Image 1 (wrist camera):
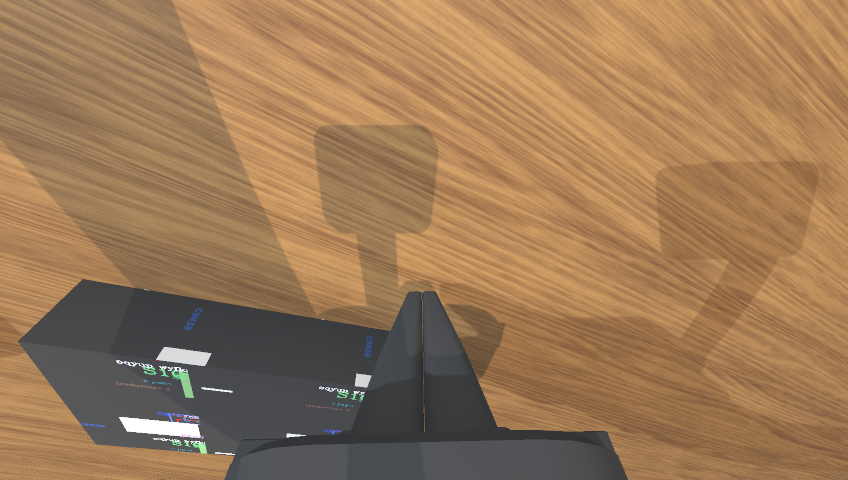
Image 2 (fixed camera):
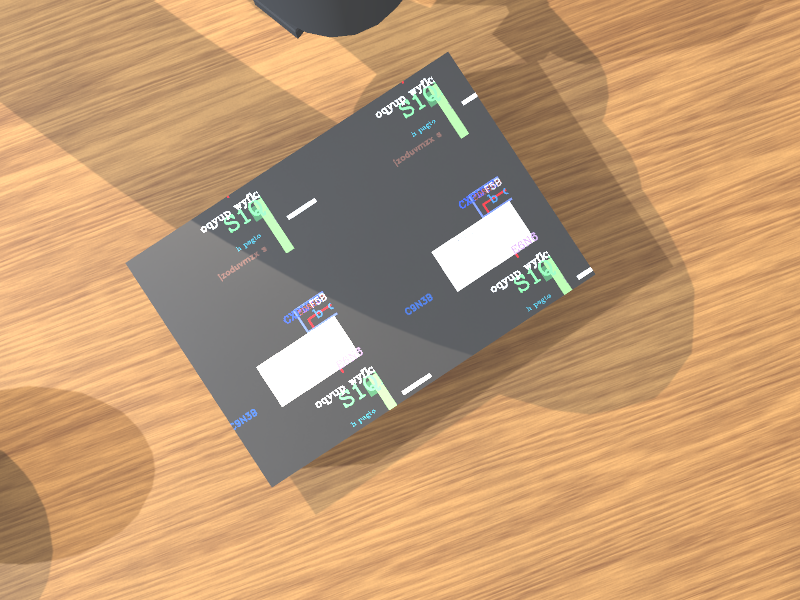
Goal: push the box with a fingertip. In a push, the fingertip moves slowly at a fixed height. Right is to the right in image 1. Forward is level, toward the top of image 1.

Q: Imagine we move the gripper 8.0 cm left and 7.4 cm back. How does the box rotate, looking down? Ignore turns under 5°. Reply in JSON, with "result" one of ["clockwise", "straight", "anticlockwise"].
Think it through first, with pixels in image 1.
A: The push goes from (421, 299) to (271, 393).
In image 1, it goes mostly left.
The center of mass is at (246, 389).
The push's line passes below the center of mass.
Pushing left, below the center of mass, turns it clockwise.
Answer: {"result": "clockwise"}

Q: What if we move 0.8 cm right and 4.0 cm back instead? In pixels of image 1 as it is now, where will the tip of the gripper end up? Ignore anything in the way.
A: (440, 355)

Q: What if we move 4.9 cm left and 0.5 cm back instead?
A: (299, 308)
